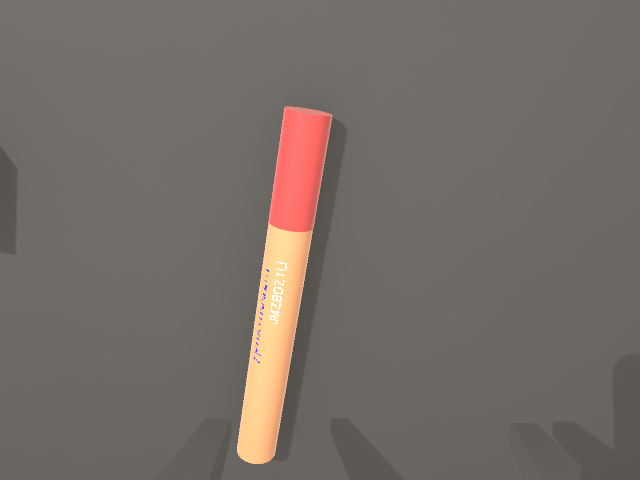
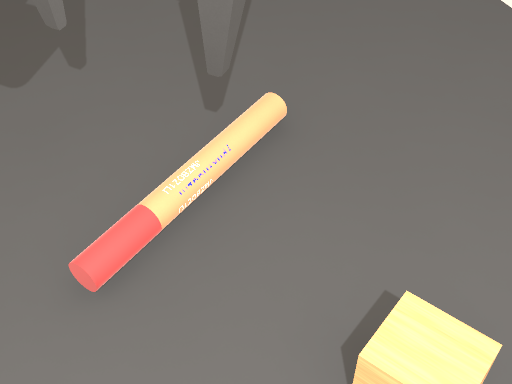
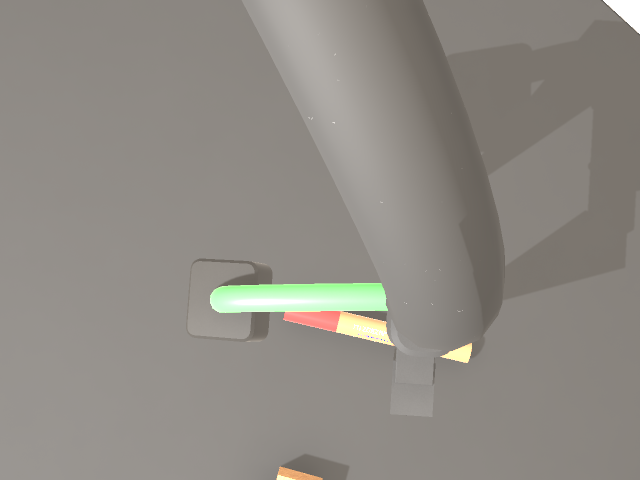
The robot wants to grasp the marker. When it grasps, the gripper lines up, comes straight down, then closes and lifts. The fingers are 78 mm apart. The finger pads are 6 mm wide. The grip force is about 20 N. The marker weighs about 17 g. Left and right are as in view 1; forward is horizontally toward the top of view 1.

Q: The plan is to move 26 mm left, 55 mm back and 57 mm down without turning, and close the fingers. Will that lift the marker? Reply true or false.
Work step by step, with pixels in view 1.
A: Open fingertips: (200, 445) and (388, 448)
Their height above the table: 9 mm
Way in: clear.
The fingers overlap it by 8 mm from their tips.
Width at the pads: 15 mm
Once gripped, the pads press on it about 5° from head-on.
Weight: about 17 g
Center of mass: (279, 298), 68 mm horizontally from the middle of where it's gripped
The pads can hold that.
Answer: true

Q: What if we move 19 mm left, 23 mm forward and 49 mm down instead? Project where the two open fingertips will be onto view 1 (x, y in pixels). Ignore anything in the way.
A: (199, 279) and (420, 281)

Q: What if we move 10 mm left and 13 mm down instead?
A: (206, 397) and (464, 401)
